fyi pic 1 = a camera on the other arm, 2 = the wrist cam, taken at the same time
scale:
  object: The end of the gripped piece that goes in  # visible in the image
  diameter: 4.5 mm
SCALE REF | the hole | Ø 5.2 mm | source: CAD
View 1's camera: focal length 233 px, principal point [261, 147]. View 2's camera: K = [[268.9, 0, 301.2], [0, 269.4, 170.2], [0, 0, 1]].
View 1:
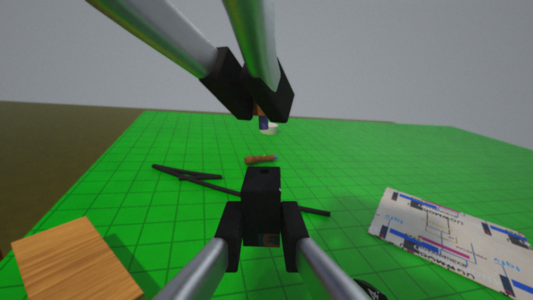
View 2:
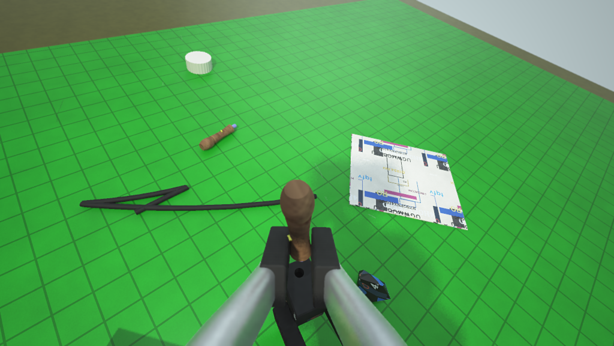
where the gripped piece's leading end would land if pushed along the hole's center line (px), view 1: [264, 171]
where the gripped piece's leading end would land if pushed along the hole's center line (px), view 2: [299, 272]
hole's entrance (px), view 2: [299, 272]
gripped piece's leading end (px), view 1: [263, 129]
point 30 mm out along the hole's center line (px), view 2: [301, 251]
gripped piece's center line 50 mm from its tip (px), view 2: [296, 191]
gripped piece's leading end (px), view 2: [301, 257]
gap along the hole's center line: 23 mm
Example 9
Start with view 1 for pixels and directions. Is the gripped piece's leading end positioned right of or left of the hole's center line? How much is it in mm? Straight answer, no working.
0 mm
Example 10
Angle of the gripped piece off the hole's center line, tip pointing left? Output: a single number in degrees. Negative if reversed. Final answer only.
-2
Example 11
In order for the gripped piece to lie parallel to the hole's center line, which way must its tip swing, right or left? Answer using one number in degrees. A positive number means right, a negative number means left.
-2
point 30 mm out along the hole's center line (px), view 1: [263, 113]
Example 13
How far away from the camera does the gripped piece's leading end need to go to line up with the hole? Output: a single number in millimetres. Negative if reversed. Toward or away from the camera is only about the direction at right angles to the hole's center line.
0
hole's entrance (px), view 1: [264, 171]
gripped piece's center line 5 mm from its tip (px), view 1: [263, 118]
